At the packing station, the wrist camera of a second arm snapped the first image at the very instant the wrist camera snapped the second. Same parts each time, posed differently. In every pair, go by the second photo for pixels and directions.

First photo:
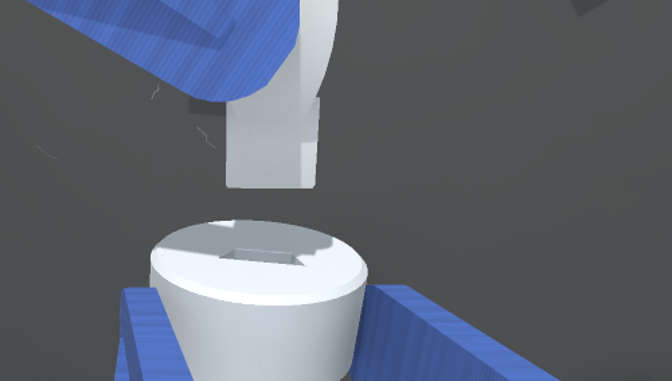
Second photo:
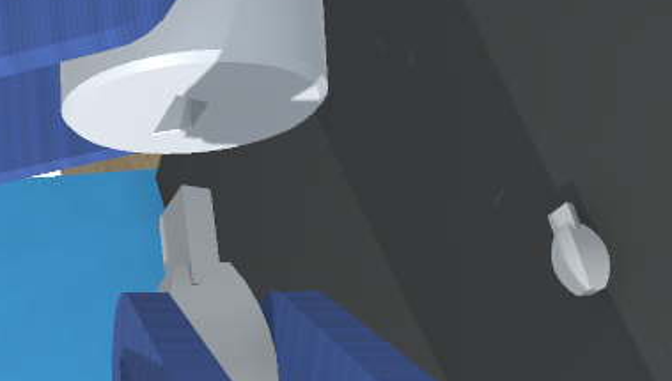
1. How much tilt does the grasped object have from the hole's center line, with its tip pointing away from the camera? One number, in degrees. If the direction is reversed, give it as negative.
3.0
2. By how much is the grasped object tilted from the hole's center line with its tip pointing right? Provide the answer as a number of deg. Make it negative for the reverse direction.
-4.1
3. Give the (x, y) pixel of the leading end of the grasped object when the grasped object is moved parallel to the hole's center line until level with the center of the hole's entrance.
(182, 116)

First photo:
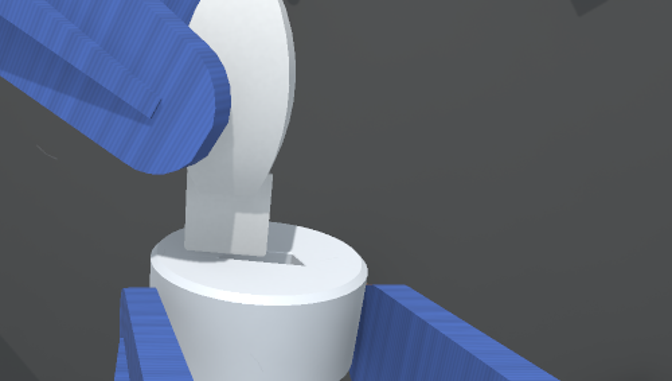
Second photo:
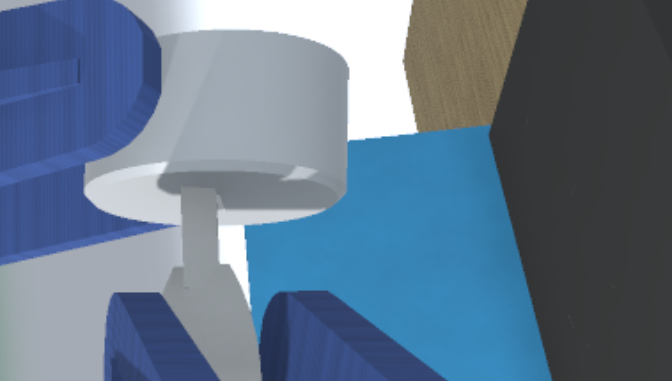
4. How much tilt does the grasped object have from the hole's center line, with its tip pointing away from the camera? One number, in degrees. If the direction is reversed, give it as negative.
1.5
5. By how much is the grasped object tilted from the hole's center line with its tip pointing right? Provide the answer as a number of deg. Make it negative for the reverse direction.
-3.9
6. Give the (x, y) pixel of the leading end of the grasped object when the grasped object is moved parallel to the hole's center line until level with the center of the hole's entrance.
(199, 193)

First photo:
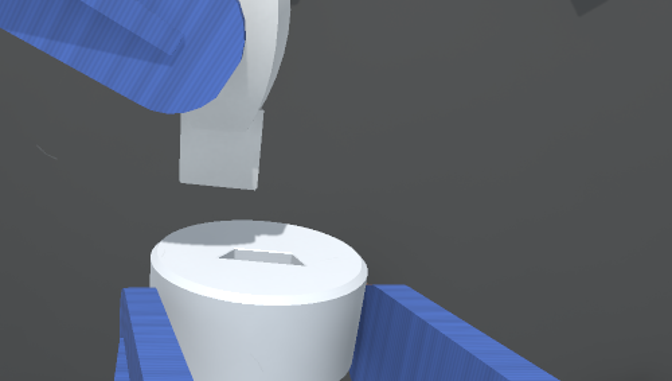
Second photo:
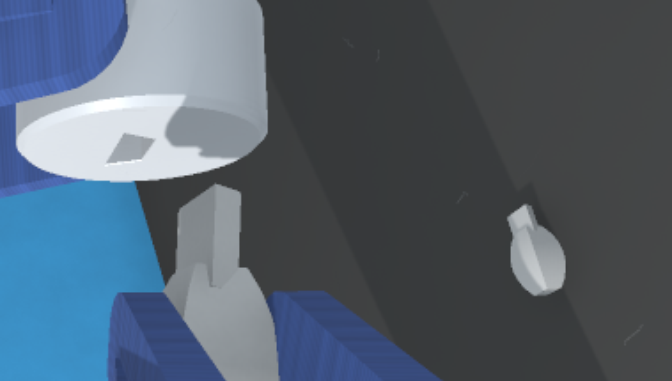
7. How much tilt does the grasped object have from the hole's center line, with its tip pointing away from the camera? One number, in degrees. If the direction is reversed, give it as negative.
1.4
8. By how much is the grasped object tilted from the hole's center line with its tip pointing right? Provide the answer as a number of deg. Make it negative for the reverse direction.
4.3
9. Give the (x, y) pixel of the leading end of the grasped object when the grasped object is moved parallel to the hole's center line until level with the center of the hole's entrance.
(208, 131)

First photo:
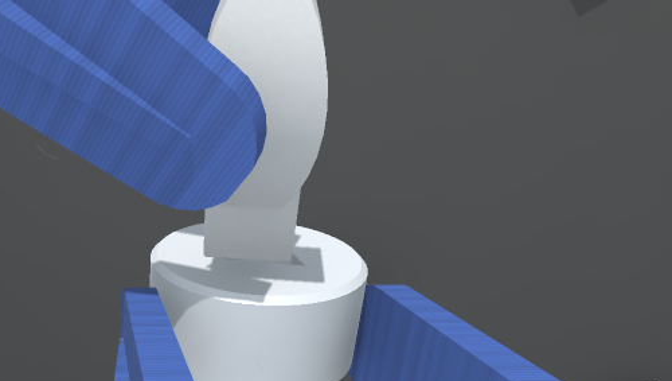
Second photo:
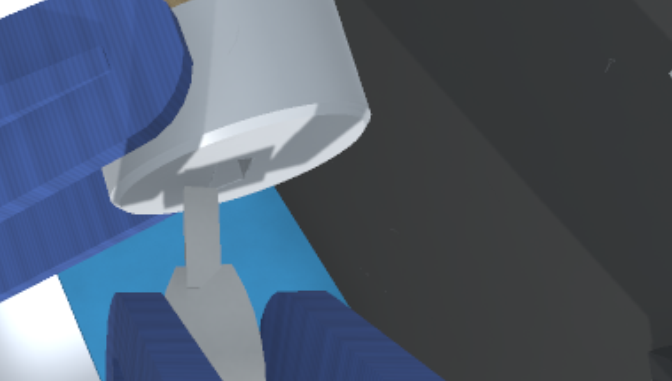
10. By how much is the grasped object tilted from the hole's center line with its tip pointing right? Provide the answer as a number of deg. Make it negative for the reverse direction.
13.5
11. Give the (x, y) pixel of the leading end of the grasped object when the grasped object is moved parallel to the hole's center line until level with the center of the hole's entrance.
(194, 179)

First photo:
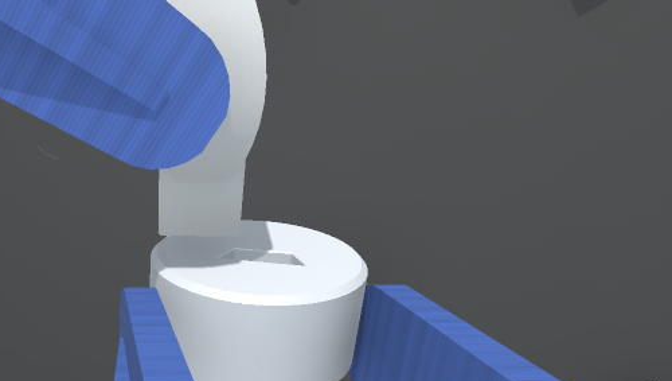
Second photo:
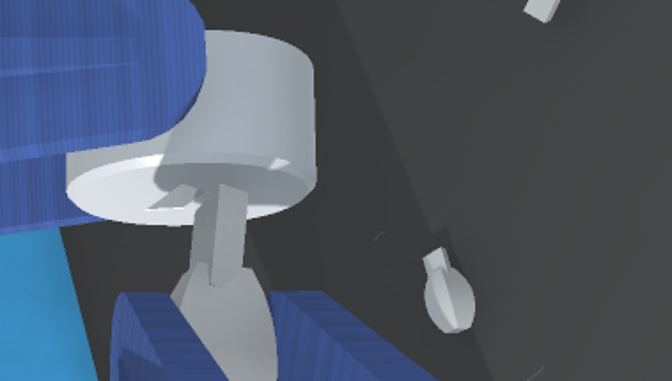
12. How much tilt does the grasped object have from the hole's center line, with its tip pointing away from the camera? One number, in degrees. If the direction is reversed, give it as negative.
2.3
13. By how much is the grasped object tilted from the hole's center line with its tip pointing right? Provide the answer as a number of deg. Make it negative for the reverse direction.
5.8
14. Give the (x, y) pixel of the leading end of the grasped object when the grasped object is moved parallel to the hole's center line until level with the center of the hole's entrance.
(222, 178)
